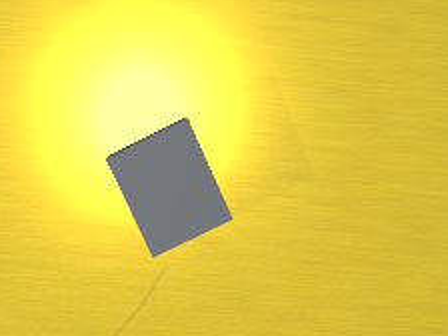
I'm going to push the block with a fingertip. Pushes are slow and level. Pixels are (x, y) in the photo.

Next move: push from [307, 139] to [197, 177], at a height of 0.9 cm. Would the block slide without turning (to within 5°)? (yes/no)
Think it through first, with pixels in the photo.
In the photo, it goes mostly left.
The center of mass is at [169, 187].
The push's line passes through the center of mass.
Pushing left, through the center of mass, slides it with almost no turn.
Answer: yes
